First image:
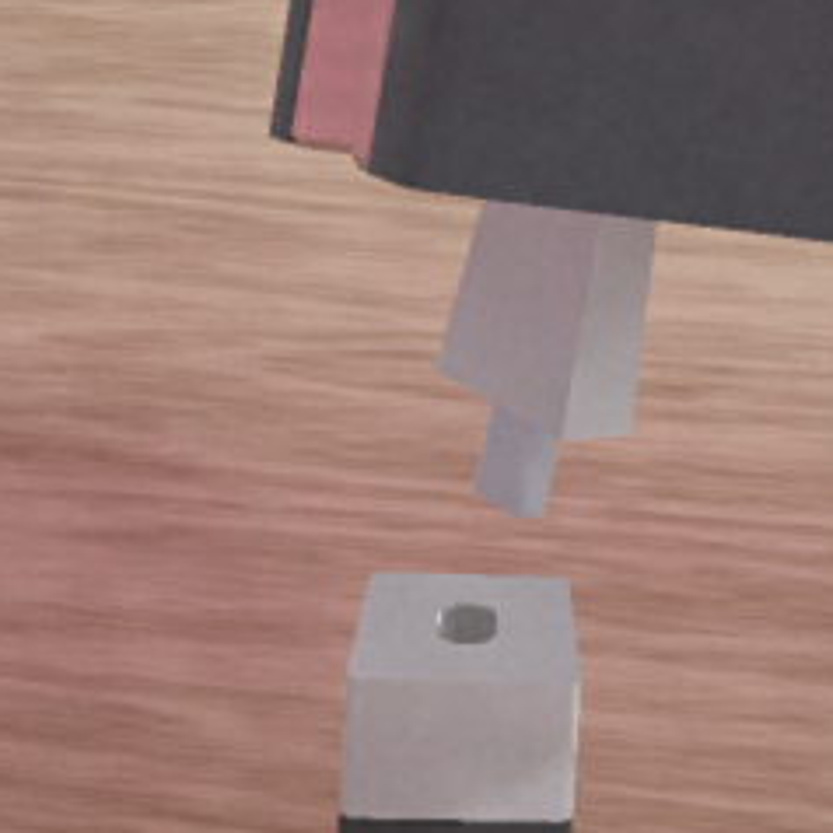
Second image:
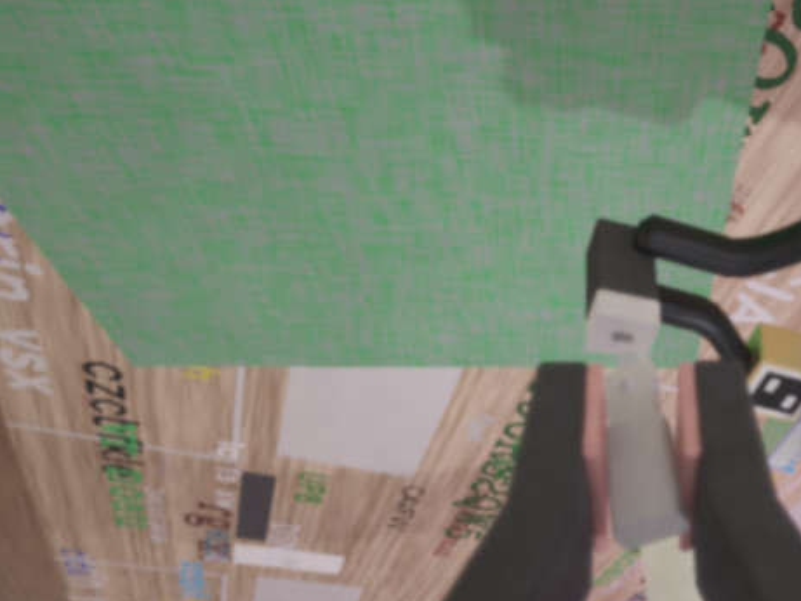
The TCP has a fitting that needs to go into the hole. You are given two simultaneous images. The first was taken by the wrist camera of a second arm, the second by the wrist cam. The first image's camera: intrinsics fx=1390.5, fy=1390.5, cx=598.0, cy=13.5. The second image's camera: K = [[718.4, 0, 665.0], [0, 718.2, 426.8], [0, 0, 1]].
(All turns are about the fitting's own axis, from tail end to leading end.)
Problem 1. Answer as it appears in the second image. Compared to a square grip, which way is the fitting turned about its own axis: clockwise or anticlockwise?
anticlockwise
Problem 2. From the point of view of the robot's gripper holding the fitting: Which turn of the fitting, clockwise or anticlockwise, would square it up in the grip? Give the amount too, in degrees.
21.5° clockwise
